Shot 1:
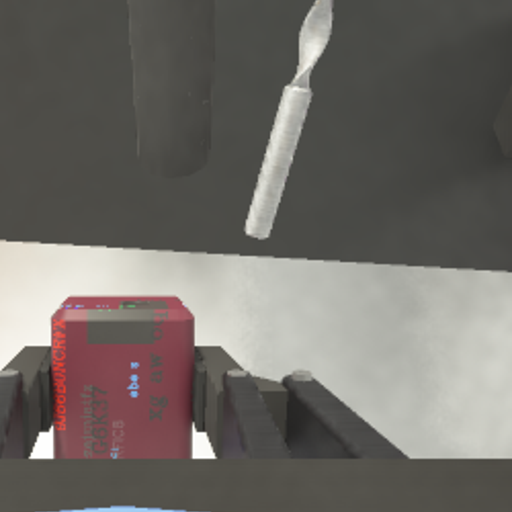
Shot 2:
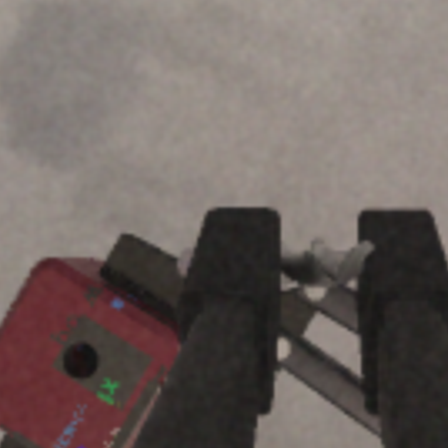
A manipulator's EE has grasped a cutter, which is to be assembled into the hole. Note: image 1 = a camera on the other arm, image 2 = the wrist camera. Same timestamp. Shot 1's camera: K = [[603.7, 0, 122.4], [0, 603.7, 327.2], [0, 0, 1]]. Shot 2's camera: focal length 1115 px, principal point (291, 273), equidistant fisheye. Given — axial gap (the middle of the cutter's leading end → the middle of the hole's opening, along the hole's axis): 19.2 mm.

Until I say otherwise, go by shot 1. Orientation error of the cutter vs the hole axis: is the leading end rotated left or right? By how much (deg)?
12.3° left
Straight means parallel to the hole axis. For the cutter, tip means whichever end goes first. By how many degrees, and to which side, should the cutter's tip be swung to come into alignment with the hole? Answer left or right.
12.3 degrees, right
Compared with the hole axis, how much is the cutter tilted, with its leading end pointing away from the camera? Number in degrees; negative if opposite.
16.1
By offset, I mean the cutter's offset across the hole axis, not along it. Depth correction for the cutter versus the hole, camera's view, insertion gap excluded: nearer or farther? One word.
farther
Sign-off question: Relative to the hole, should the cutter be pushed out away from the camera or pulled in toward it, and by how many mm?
Out away from the camera, 8.2 mm
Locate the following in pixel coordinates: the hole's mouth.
(135, 302)
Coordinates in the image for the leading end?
(255, 234)
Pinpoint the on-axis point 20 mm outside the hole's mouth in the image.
(135, 231)
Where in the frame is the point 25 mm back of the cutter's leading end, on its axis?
(284, 136)
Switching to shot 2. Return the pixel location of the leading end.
(193, 263)
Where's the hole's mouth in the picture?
(80, 360)
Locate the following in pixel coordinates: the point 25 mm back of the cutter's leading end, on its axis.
(229, 263)
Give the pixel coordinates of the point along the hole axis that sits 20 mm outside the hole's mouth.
(58, 369)
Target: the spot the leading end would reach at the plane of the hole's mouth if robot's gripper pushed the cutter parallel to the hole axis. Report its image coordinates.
(204, 263)
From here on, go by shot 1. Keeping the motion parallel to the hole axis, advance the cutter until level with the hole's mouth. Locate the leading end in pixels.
(253, 308)
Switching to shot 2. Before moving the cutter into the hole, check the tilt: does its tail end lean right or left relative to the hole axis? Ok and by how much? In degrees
20.2° right
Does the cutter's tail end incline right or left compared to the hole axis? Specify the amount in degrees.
20.2° right
